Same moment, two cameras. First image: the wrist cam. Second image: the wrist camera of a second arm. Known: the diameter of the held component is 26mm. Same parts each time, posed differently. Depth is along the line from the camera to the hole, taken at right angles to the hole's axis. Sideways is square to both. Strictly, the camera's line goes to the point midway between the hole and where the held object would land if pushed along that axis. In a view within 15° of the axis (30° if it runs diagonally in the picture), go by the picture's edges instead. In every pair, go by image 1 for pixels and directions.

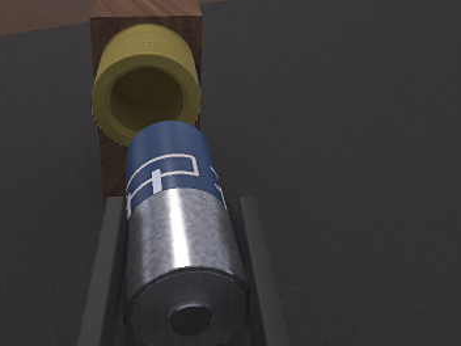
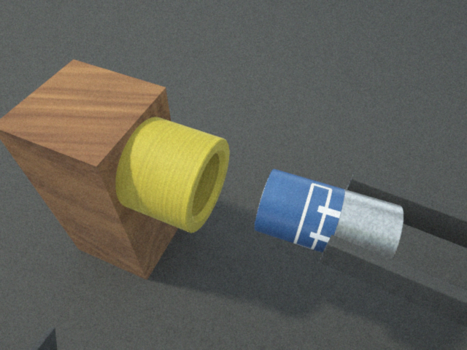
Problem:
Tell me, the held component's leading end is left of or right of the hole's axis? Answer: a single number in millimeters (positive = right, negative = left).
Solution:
7.0

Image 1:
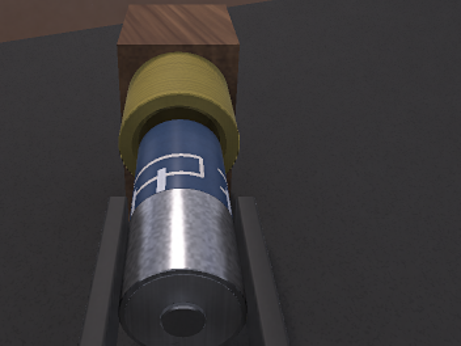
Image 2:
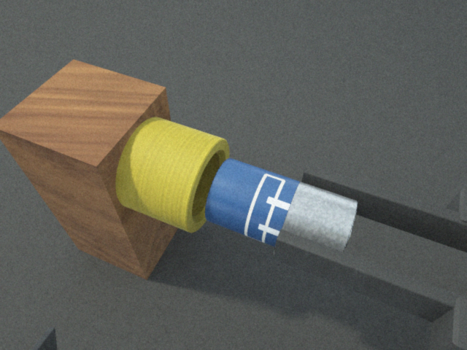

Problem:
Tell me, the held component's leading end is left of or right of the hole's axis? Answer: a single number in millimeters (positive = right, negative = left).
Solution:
0.2

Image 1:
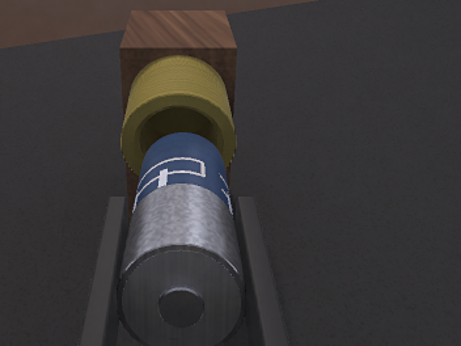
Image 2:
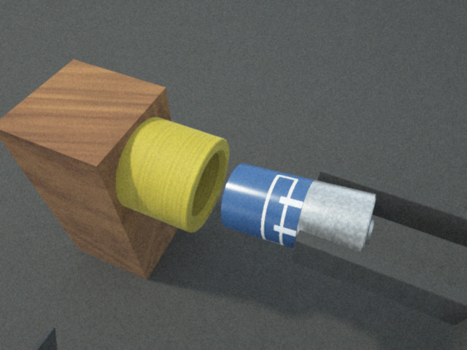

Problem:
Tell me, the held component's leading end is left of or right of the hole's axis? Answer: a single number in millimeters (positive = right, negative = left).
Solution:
1.4

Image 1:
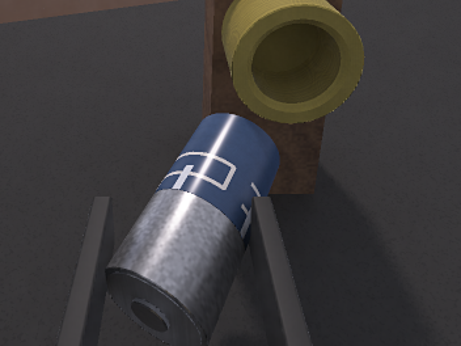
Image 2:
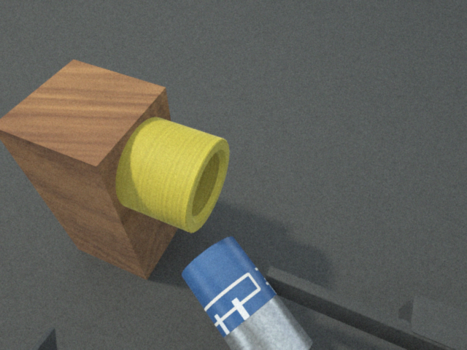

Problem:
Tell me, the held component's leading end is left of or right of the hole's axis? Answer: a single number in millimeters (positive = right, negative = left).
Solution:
-24.8
